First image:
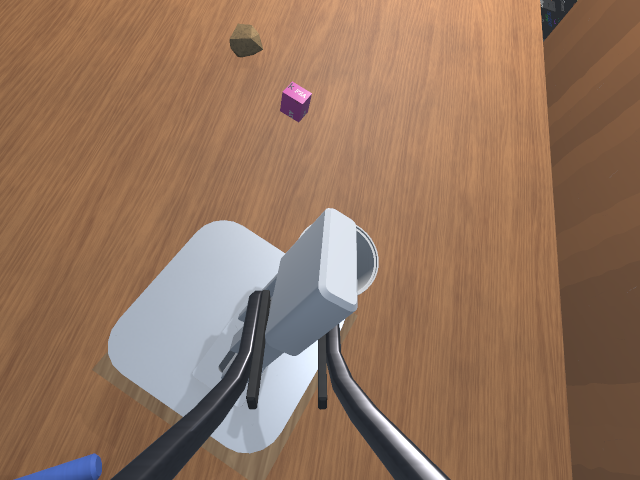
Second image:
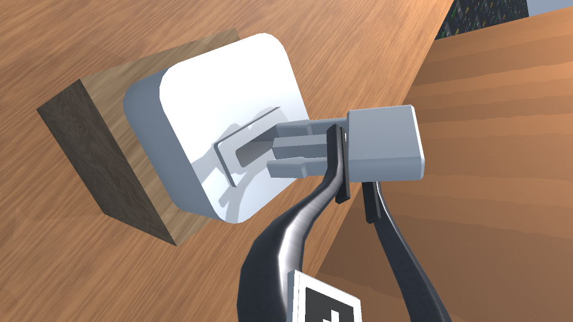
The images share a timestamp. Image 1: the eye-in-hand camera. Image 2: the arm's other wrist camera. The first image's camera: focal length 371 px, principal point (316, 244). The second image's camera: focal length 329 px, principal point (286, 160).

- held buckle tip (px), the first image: (240, 347)
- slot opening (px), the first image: (250, 340)
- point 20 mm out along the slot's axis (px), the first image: (252, 329)
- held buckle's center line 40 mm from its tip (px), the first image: (321, 271)
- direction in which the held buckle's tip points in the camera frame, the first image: [-0.57, 0.59, 0.57]
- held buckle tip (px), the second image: (274, 149)
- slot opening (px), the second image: (261, 144)
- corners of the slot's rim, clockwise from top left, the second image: (234, 151), (279, 122), (285, 138), (242, 169)
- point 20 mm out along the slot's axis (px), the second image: (298, 143)
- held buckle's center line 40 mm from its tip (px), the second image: (392, 141)
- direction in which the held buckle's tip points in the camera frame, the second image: [-0.97, 0.05, 0.26]
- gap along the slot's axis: 12 mm
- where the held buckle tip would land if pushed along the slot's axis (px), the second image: (252, 149)
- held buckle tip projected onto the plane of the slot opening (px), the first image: (240, 353)

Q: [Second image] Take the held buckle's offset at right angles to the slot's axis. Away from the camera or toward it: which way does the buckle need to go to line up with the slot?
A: away

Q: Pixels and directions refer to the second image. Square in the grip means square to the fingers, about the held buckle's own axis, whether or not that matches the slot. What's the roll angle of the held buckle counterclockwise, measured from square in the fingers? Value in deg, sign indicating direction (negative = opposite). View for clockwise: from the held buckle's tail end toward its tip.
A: -5

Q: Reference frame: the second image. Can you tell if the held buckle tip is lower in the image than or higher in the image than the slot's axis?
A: lower

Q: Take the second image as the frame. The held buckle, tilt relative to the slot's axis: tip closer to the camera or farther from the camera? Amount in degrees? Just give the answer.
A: closer, 32°

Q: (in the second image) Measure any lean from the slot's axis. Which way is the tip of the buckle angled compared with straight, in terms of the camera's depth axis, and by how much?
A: Toward the camera, 32°

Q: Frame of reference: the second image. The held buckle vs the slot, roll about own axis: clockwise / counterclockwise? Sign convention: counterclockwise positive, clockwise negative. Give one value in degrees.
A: 17

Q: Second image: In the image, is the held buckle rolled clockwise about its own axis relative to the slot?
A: no

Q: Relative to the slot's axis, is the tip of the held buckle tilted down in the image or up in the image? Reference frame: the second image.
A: down

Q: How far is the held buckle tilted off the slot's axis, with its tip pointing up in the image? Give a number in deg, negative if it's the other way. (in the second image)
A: -2
